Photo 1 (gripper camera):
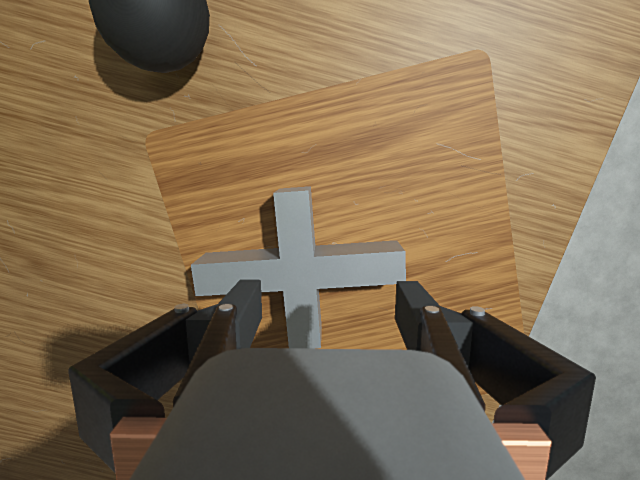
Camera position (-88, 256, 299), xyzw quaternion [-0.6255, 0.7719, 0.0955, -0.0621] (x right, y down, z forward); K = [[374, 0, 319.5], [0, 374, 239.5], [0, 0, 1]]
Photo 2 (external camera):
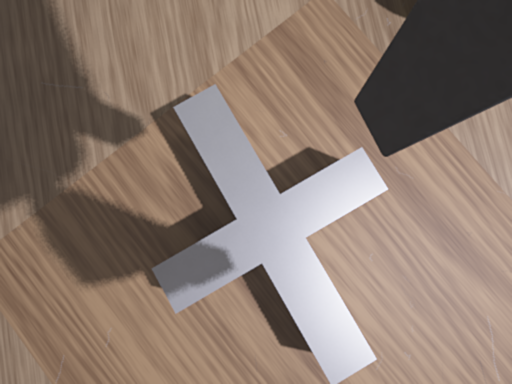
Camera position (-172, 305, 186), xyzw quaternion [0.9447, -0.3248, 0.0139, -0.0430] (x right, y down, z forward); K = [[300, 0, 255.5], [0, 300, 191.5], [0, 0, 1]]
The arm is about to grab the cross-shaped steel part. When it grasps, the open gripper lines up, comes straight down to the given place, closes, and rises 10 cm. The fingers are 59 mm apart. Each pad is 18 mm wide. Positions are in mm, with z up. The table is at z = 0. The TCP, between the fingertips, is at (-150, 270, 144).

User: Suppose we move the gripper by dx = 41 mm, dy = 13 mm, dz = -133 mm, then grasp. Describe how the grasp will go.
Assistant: It swings in the fingers, since they grip too far from its center of mass.
